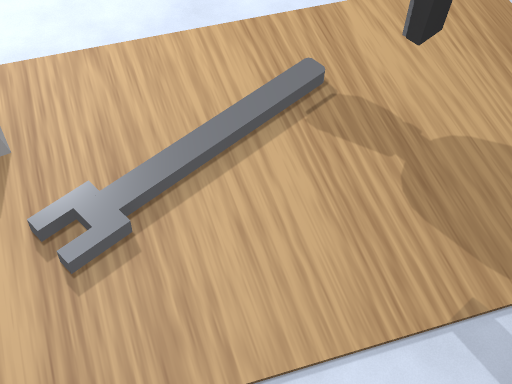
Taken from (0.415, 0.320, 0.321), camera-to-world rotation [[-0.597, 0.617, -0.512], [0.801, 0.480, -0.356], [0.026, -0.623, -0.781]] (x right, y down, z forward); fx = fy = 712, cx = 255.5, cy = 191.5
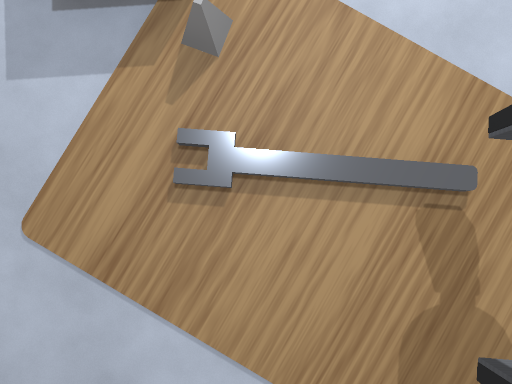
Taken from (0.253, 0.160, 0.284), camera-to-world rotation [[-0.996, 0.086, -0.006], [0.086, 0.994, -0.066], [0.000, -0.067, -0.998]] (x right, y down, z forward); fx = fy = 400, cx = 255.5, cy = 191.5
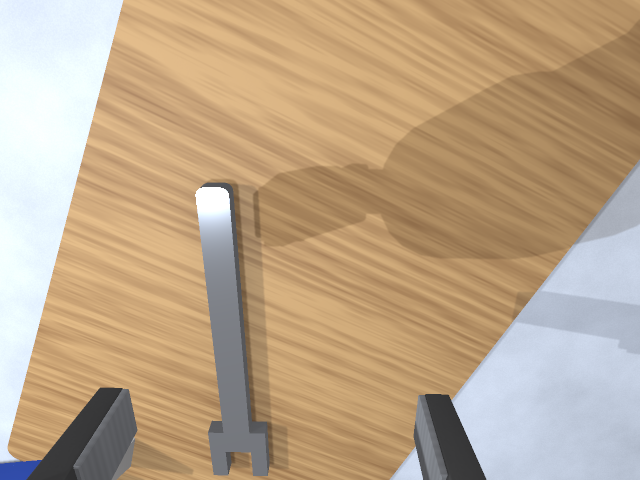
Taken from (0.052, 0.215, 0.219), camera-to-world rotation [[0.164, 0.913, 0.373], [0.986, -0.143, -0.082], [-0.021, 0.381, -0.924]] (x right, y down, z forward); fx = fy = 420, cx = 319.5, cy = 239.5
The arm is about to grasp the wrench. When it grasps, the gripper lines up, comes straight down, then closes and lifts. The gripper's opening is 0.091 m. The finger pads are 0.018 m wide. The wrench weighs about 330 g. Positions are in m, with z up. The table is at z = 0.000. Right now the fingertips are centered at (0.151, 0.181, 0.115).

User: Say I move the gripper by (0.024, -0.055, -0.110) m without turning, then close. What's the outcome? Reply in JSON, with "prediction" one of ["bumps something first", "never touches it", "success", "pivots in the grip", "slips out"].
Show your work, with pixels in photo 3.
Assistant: Open fingertips: (139, 311) and (291, 314)
Their height above the table: 0.005 m
Way in: clear.
The fingers overlap it by 0.005 m from their tips.
Width at the pads: 0.017 m
Once gripped, the pads press on it head-on.
Weight: about 330 g
Center of mass: (231, 361), 0.035 m horizontally from the middle of where it's gripped
The pads can hold that.
Answer: {"prediction": "success"}

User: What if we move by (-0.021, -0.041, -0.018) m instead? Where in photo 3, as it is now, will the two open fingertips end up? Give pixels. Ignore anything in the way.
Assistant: (27, 338) and (284, 343)

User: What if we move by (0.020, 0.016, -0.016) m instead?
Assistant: (210, 412) and (455, 417)
